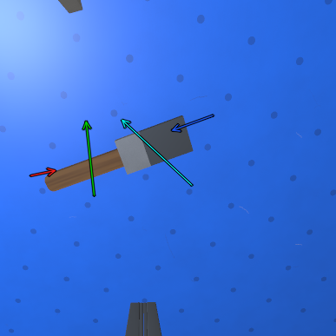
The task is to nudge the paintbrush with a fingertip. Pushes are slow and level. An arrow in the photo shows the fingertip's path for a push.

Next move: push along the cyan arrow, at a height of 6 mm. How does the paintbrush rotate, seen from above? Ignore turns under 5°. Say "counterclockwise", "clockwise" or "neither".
counterclockwise
